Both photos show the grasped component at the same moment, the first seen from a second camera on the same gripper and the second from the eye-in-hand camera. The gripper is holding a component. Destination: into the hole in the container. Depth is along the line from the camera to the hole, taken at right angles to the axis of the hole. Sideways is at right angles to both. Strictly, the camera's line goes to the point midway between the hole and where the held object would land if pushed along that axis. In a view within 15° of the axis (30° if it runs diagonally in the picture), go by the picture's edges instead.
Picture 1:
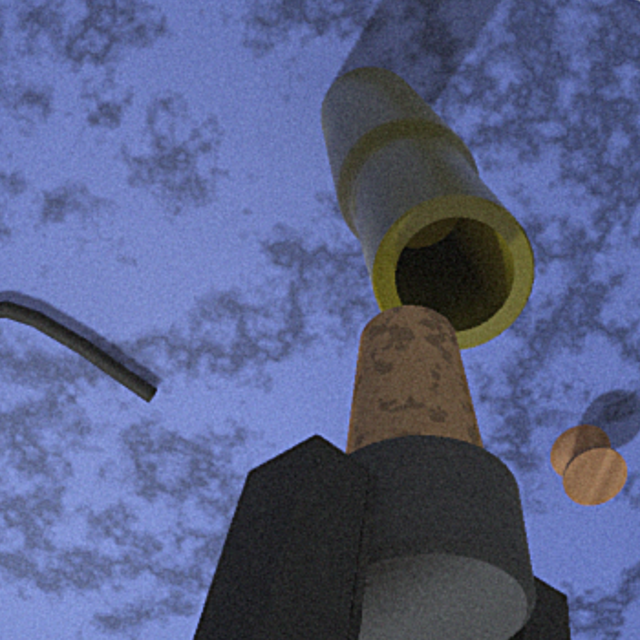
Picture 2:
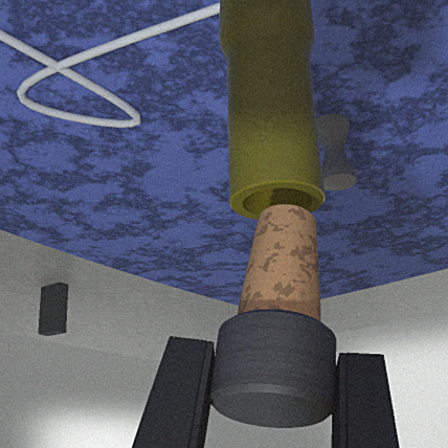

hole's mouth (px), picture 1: (455, 275)
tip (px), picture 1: (408, 344)
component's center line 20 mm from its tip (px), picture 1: (415, 460)
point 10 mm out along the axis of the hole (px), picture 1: (469, 301)
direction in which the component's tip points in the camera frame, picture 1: [-0.08, -0.52, 0.85]
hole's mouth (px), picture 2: (277, 203)
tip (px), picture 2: (287, 223)
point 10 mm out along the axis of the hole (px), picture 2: (280, 244)
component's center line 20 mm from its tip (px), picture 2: (279, 307)
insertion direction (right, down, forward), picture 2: [-0.08, -0.88, 0.46]
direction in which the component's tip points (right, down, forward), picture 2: [0.06, -0.72, 0.69]
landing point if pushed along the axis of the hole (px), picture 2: (284, 185)
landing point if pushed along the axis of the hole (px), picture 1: (400, 319)
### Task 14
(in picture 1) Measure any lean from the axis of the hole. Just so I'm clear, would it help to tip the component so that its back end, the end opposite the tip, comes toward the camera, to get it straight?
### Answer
Yes
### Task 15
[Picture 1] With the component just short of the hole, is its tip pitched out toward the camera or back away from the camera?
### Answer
Out toward the camera
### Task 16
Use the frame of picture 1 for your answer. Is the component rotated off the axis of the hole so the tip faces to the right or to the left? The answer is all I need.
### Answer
right
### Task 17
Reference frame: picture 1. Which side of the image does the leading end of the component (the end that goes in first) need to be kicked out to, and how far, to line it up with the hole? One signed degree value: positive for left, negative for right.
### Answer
11°
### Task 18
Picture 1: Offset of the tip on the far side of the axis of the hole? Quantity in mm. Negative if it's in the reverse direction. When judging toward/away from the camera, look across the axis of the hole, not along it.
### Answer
+2.6
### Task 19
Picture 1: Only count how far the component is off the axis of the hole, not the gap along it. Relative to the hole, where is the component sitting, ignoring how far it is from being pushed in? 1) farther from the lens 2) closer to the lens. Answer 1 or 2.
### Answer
1
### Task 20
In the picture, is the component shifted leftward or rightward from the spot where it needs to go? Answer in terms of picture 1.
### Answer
It's shifted leftward.
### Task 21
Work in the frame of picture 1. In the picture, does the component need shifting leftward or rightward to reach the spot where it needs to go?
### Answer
It needs shifting rightward.
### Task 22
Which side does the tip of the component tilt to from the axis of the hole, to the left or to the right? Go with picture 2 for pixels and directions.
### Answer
right
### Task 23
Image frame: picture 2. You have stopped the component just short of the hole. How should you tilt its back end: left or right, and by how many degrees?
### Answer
Right, 7°
